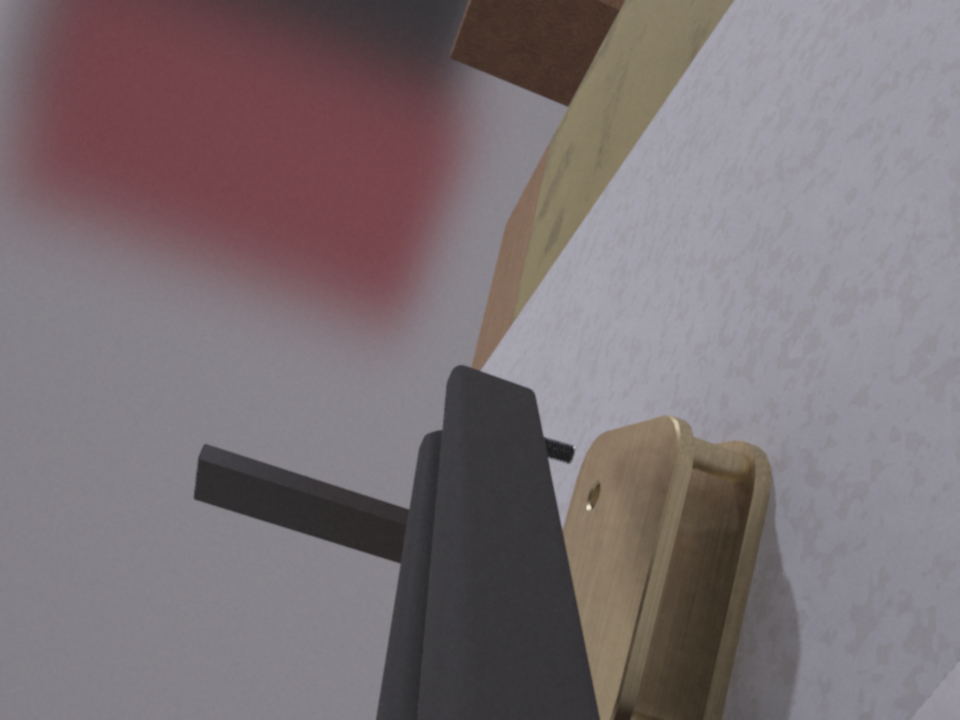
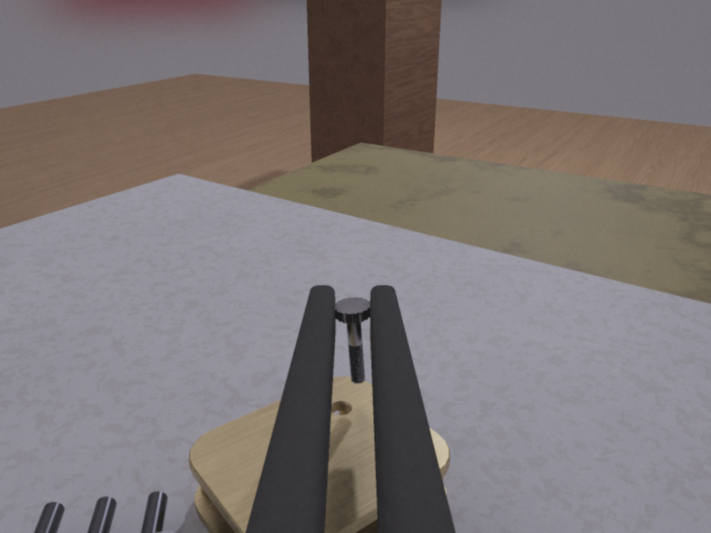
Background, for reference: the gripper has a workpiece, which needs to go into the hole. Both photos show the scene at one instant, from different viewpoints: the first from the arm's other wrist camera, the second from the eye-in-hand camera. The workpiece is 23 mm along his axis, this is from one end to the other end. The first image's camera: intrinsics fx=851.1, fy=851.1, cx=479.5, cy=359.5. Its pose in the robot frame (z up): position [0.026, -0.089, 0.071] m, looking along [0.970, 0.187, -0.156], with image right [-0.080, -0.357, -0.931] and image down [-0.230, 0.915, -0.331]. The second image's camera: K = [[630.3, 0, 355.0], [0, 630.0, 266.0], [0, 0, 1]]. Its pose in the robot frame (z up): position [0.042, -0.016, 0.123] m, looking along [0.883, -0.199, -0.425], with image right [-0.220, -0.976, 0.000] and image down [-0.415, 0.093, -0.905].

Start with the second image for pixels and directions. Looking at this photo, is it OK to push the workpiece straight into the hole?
Not yet. Swing the workpiece's back end 4° right, pivoting on its leading end. Move the workpiece 0.47 cm left and 0.40 cm closer to the camera. Then push it straight in.
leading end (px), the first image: [572, 455]
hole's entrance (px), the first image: [593, 495]
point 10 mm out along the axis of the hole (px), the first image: [545, 479]
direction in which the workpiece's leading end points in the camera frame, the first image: [0.95, 0.29, 0.10]
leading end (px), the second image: [358, 380]
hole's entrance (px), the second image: [340, 408]
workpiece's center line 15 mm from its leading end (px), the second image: [354, 331]
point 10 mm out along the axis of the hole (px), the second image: [340, 377]
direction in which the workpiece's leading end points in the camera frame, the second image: [0.07, 0.92, 0.39]
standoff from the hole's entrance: 0.61 cm
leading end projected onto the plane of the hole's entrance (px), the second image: [358, 398]
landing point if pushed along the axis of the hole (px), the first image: [601, 465]
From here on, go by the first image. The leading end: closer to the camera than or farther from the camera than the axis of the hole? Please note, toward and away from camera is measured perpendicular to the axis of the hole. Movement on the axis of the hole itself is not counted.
farther
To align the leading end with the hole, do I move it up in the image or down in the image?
down
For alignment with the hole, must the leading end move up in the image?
no
